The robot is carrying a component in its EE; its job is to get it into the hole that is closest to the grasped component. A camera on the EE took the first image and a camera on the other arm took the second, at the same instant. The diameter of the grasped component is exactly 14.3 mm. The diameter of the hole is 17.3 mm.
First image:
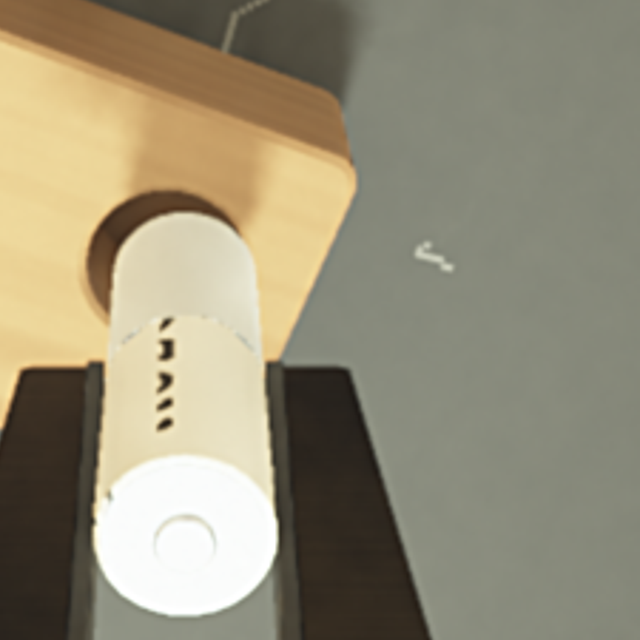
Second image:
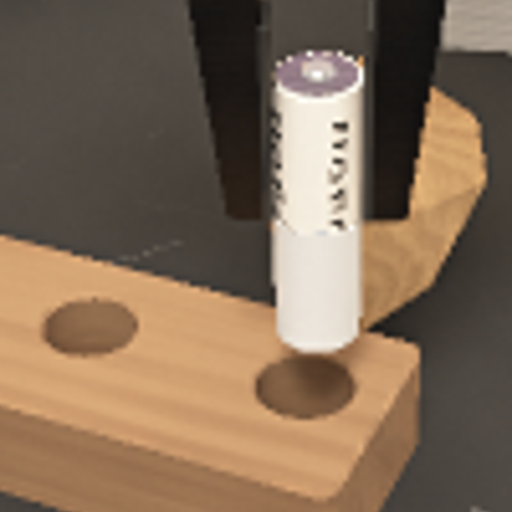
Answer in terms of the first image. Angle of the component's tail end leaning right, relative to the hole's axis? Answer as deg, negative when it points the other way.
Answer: 0

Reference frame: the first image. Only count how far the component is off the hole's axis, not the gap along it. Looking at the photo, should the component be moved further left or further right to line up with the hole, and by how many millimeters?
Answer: Further left, 2.0 mm

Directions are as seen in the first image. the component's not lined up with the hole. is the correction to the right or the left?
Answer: to the left

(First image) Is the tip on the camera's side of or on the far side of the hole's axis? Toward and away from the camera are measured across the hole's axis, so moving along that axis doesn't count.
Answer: camera's side

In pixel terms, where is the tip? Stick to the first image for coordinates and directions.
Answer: (184,277)

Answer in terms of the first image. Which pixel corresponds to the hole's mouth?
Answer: (166,268)

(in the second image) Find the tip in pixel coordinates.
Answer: (317,327)

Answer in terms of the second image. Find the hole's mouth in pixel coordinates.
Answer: (305,383)

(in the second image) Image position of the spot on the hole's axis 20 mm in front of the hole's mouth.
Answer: (305,291)

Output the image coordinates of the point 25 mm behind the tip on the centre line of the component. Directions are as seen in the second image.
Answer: (317,207)

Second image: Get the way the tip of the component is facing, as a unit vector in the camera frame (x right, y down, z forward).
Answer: [0.04, 0.75, 0.66]

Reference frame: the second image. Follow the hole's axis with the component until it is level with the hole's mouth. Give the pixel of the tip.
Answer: (317,371)

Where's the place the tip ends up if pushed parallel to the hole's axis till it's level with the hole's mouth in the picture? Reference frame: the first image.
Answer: (184,239)

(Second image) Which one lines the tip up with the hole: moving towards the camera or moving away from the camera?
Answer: towards

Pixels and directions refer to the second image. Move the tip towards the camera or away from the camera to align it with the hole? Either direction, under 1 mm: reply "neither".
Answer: towards
